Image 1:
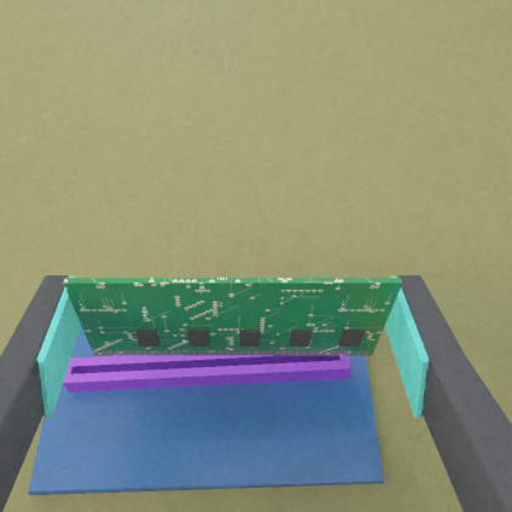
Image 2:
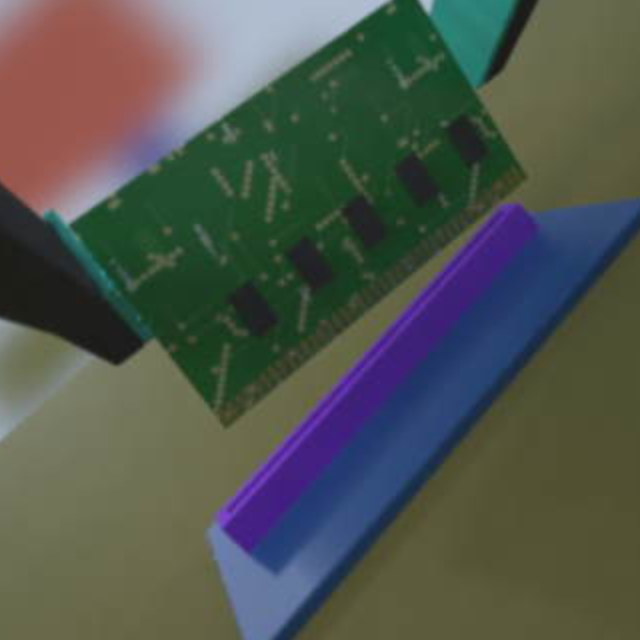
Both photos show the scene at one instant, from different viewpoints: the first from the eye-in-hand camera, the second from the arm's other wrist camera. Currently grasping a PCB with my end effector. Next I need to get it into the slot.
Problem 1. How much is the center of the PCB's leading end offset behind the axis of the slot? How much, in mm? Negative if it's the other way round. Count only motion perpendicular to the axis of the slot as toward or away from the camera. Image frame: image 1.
-3.5
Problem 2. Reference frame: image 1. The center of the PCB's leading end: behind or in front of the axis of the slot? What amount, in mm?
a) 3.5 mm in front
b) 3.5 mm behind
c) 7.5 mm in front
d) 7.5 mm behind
a
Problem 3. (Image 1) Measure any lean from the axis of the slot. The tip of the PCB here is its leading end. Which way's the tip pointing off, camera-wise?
Away from the camera.
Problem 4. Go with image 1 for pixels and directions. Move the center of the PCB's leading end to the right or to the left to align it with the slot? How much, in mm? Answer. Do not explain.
left, 9.3 mm
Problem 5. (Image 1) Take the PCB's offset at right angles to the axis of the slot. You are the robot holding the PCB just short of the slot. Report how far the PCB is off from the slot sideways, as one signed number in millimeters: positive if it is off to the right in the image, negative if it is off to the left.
+9.3 mm
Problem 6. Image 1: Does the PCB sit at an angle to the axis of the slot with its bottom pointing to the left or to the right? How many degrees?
left, 6°
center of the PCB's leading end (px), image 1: [233, 353]
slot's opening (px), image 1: [203, 363]
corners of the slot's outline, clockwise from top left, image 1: [75, 366], [335, 352], [336, 360], [74, 374]
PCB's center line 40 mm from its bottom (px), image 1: [233, 293]
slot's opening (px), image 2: [373, 352]
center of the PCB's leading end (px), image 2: [385, 295]
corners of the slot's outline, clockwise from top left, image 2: [496, 216], [502, 215], [232, 509], [230, 505]
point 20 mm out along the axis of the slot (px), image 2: [305, 281]
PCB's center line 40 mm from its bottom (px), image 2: [271, 128]
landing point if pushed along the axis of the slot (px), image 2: [406, 317]
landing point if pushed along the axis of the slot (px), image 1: [235, 362]
